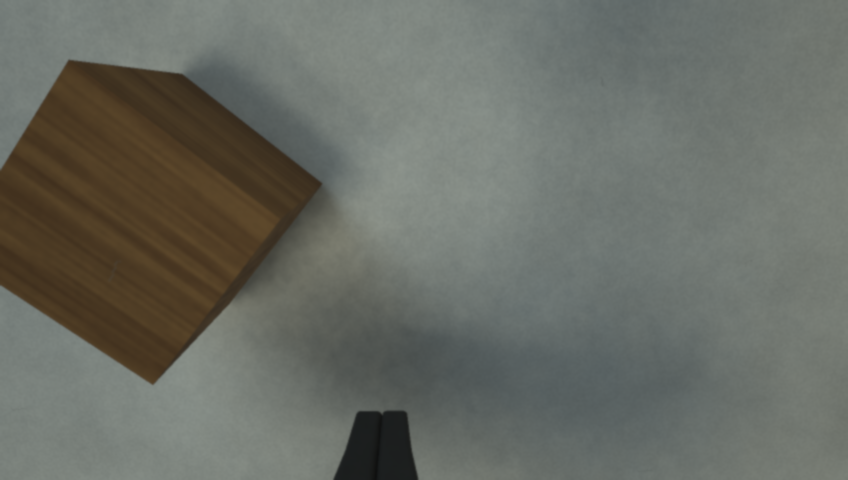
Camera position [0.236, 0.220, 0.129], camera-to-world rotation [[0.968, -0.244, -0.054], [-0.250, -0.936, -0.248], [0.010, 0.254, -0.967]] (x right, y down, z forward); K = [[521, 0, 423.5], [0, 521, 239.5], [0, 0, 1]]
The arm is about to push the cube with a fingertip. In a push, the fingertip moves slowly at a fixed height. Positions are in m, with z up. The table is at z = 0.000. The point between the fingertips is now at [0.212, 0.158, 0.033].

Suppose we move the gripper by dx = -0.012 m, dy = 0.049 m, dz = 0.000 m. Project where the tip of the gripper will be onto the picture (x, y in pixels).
[247, 220]

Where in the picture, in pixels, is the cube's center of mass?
[169, 211]

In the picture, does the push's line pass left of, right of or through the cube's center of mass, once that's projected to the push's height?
Right of it

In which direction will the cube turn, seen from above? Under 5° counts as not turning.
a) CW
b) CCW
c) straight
b
